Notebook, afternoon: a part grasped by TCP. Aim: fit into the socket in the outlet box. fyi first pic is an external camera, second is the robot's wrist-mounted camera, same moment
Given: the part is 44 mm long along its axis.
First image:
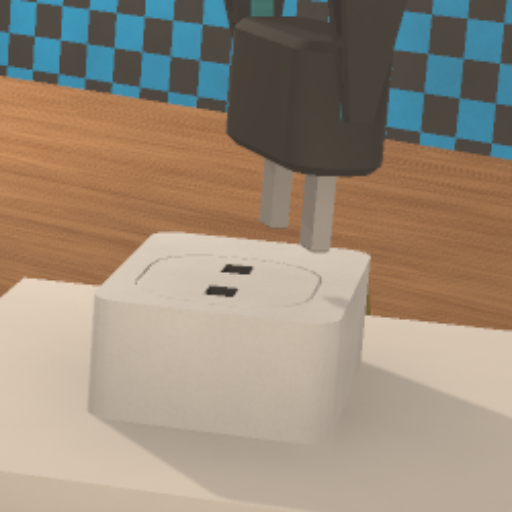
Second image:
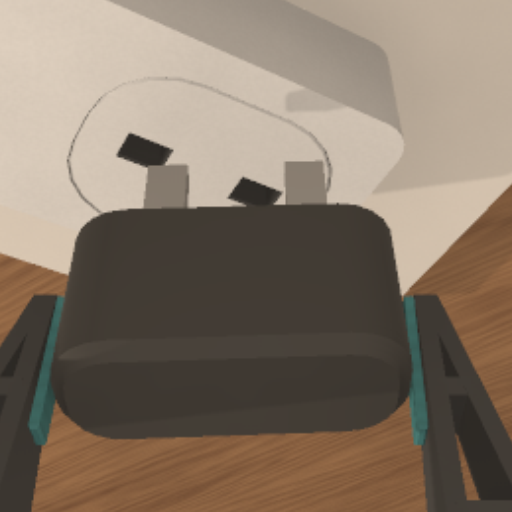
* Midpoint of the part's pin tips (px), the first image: (293, 237)
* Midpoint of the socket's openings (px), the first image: (229, 280)
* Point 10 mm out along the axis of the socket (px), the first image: (233, 234)
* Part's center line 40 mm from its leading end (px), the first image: (310, 46)
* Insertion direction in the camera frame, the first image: [-0.04, 0.97, 0.23]
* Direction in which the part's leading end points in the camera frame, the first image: [-0.04, 0.97, 0.23]
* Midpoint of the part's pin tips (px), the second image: (236, 170)
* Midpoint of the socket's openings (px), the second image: (201, 174)
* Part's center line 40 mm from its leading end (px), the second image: (233, 374)
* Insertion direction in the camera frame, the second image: [-0.03, -0.66, 0.75]
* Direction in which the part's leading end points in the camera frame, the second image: [-0.04, -0.66, 0.75]
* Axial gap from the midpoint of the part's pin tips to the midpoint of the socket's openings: 10.7 mm
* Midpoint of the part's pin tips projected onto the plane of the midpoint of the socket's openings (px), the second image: (237, 128)
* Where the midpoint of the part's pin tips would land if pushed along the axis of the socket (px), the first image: (289, 287)
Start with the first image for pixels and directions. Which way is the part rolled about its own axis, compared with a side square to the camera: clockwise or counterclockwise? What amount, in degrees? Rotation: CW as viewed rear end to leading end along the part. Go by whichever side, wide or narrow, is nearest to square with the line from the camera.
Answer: Counterclockwise, 23.5°
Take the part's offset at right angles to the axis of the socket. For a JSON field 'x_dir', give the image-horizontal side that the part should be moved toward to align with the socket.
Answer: left
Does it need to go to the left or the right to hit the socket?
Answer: left
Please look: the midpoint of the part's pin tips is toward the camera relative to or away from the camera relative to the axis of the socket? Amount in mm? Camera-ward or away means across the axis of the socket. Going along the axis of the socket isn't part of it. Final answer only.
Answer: Toward, 2.4 mm
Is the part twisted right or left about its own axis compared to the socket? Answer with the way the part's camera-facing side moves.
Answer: Right
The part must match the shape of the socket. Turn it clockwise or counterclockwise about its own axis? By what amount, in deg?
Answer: Clockwise, 29.8°
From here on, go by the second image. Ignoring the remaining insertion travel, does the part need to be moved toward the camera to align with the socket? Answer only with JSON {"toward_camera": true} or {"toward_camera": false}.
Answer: {"toward_camera": false}
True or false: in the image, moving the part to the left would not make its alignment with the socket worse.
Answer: True
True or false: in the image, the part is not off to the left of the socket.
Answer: True
